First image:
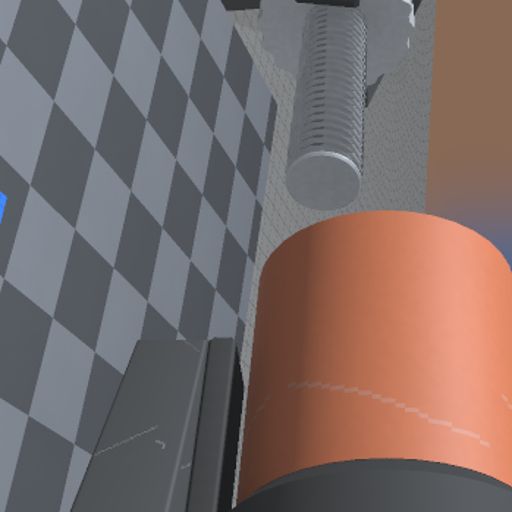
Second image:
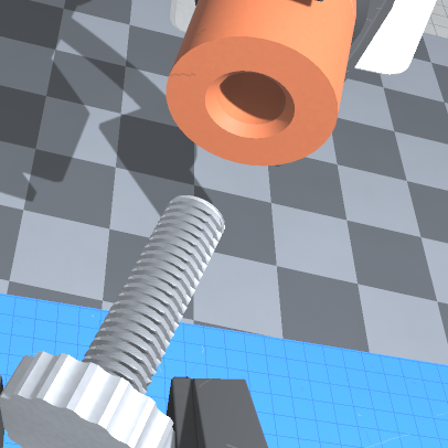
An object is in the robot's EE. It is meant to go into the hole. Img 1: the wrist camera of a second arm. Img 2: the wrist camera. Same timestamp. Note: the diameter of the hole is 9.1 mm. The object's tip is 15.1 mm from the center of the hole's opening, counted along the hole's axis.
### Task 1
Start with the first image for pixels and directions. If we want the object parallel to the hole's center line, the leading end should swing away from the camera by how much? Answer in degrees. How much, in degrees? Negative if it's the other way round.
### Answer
8
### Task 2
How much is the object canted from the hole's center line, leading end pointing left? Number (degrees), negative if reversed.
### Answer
1
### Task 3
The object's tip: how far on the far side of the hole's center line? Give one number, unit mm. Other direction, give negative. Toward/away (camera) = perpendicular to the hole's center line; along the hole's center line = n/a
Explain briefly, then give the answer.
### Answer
The first image: leading end at (323, 183), hole at (386, 292)
The second image: leading end at (196, 215), hole at (249, 105)
Let g be the gap along the axis, d the offset away from the first image's camera, and s the offset to the right in the first image
s ≈ -6.2 mm
In the first image it looks 10.7 mm out along the axis: 0.82 g - 0.58 d - 0.02 s = 10.7
In the second image it looks -2.5 mm across the axis (right is positive): -1.0 d - 0.08 s = -2.5
Solving: g = 15.0 mm, d = 3.0 mm
Answer: 3.0
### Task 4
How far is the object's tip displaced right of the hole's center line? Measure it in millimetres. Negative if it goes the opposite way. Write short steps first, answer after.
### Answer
Leading end at (323, 183), hole at (386, 292)
Gap along the axis ≈ 15.1 mm
Pushed straight in, it lands at (316, 310)
Its miss has a component of 69.4 px left
Scale that way ≈ 11.21 px/mm
Offset = 69.4 / 11.21 = 6.2 mm
Answer: -6.2
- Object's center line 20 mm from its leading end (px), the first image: (332, 69)
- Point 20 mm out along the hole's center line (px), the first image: (386, 128)
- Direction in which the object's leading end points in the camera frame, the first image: [0.00, 0.59, -0.81]
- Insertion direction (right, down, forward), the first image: [0.00, 0.70, -0.72]
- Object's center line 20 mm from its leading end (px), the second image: (131, 341)
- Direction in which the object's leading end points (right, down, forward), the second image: [0.45, -0.69, 0.57]
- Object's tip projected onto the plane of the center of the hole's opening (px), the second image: (221, 134)
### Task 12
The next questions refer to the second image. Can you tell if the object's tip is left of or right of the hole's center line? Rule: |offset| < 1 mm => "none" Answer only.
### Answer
Left
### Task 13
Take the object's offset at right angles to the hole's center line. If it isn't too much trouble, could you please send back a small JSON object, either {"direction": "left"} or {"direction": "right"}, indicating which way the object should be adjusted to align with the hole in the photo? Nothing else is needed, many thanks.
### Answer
{"direction": "right"}
